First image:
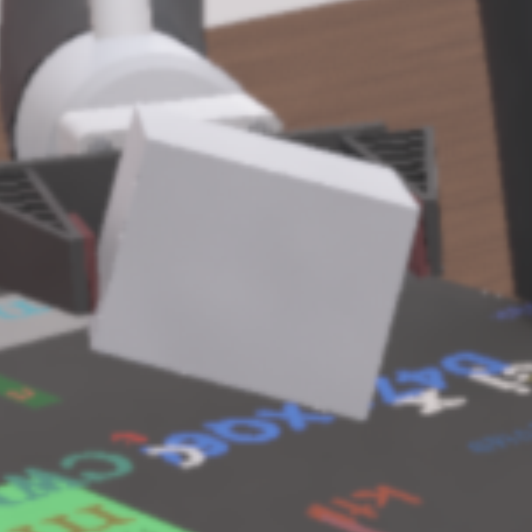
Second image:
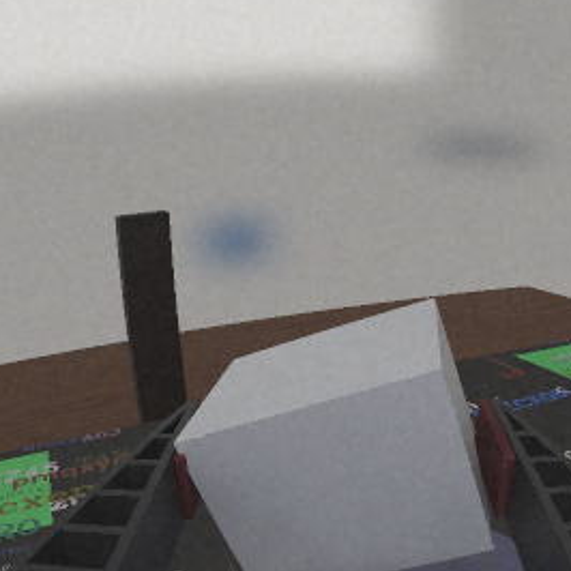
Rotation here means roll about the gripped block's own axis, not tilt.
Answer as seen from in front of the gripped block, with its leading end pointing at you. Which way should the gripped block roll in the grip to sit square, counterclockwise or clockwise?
Counterclockwise

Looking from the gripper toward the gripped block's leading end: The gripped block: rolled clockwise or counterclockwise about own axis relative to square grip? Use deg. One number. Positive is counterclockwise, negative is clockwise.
20

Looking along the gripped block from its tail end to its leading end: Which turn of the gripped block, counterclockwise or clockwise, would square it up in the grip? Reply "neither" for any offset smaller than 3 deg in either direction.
Clockwise

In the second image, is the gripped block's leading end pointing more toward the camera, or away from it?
Away
